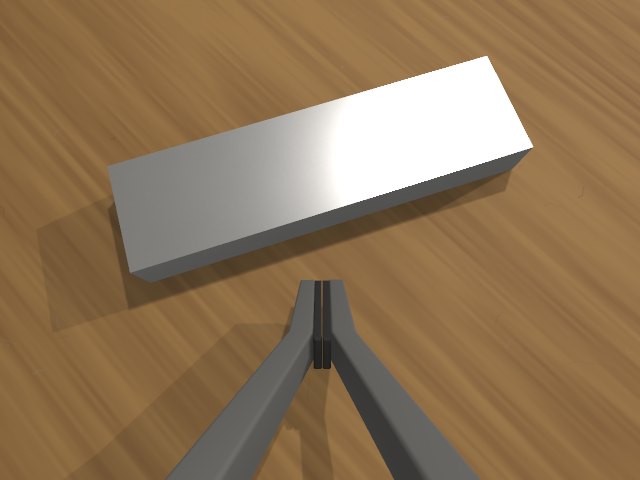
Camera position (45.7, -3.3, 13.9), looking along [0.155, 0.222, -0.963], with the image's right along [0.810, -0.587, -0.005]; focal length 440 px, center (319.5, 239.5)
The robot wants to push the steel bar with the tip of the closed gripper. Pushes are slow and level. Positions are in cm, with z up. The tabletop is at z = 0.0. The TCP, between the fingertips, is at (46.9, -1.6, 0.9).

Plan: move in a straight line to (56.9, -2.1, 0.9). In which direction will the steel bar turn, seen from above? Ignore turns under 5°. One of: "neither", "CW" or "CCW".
neither
